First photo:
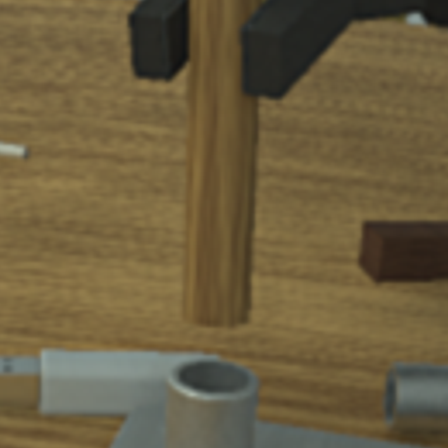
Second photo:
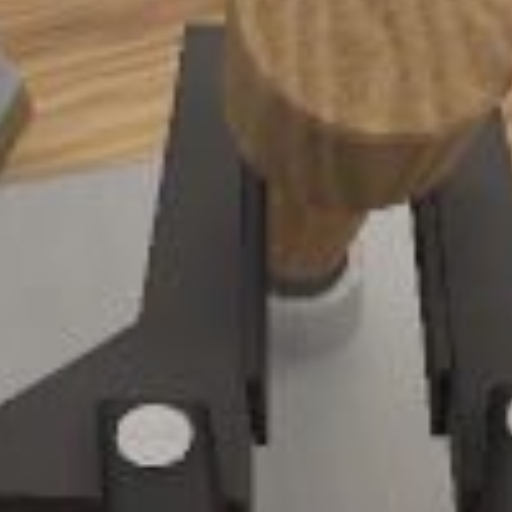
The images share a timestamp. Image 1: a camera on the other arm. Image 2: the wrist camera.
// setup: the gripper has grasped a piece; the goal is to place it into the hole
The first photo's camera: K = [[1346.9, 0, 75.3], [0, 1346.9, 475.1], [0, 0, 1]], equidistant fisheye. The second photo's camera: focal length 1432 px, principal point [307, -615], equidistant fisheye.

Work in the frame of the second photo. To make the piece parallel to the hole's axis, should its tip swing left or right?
Right
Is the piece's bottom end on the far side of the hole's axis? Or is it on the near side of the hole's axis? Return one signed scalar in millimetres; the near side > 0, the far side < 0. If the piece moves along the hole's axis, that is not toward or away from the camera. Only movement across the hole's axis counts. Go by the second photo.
1
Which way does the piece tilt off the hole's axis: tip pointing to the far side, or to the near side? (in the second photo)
Far side
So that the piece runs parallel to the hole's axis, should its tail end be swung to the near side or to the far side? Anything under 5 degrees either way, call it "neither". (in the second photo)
Far side
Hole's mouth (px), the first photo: [214, 377]
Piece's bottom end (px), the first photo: [215, 319]
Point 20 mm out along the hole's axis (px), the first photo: [224, 257]
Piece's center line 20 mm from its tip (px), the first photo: [220, 190]
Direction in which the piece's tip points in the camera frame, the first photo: [-0.01, 0.94, 0.35]
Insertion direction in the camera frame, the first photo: [-0.03, 0.87, 0.50]
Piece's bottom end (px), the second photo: [300, 233]
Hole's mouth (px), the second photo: [297, 254]
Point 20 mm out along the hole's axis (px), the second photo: [289, 197]
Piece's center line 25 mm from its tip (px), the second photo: [318, 185]
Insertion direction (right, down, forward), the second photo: [0.03, 0.79, 0.61]
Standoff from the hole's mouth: 10 mm
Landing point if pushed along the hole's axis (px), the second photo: [304, 258]
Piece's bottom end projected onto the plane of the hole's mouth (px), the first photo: [211, 374]
